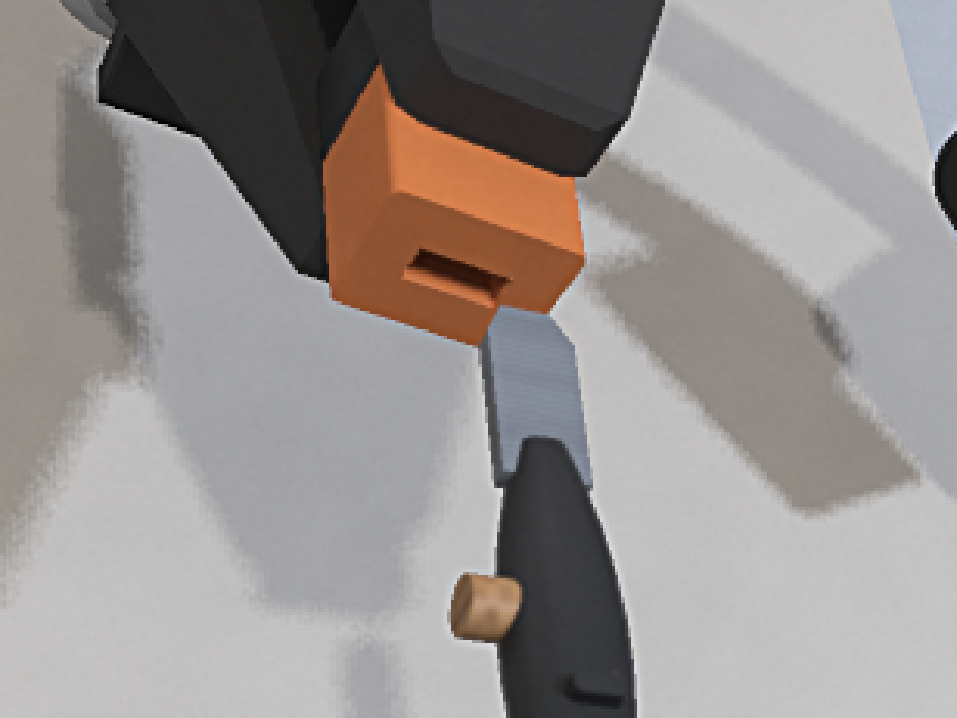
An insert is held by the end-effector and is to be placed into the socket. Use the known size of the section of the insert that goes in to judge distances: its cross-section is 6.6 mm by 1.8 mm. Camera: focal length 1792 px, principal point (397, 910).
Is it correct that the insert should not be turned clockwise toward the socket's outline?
No
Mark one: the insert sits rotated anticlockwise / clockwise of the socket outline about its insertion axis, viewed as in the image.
anticlockwise
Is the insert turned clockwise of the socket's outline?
No.
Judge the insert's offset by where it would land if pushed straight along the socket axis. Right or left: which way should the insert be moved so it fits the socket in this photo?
left
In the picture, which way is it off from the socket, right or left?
right
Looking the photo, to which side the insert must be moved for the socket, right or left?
Left
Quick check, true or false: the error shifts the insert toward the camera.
True
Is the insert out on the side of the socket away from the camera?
No
